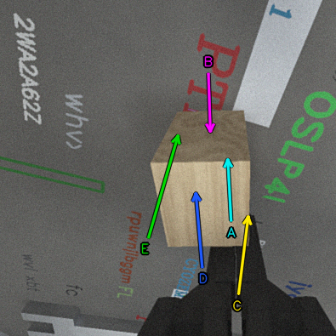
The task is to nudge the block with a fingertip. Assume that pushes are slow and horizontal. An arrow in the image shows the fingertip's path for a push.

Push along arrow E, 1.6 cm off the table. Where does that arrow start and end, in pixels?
From [148, 237] to [177, 136]

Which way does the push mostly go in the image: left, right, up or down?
up

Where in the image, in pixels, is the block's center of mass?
[209, 172]

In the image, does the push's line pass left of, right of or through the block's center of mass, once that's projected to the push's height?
Left of it

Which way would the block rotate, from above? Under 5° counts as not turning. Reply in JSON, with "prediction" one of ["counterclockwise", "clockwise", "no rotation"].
{"prediction": "clockwise"}
